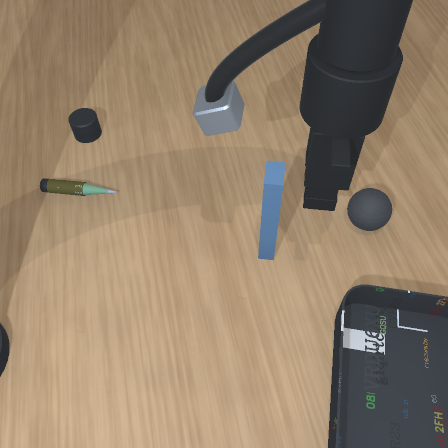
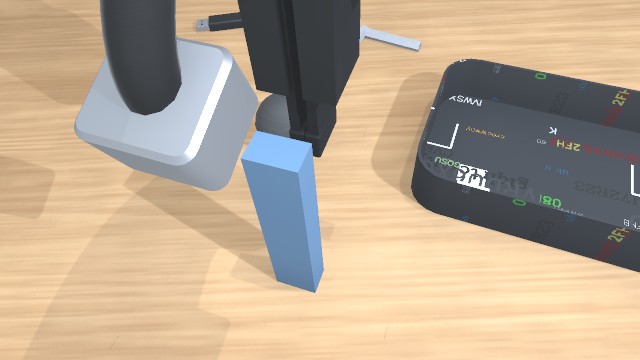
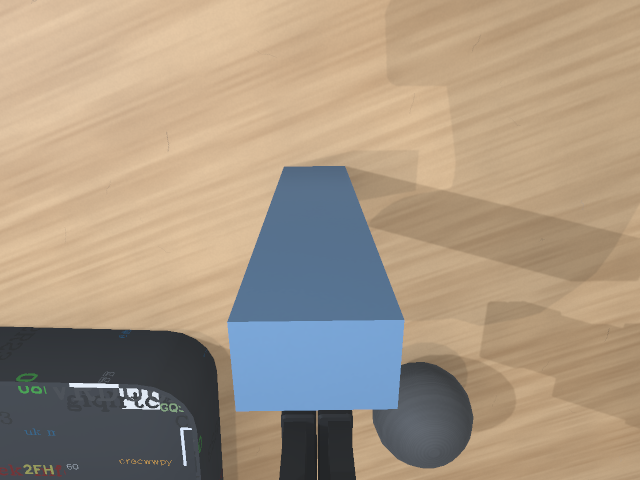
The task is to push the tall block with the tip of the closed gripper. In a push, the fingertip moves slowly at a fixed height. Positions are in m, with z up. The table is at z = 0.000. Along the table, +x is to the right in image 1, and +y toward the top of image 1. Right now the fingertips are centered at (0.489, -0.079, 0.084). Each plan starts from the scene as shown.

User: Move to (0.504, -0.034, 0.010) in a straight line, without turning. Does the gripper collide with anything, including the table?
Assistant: No

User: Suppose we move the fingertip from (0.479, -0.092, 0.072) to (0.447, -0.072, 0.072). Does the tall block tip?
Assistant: Yes

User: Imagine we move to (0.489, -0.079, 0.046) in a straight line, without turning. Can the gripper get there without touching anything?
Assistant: Yes.

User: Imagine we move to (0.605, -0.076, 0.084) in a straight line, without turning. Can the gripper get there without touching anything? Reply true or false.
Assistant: true
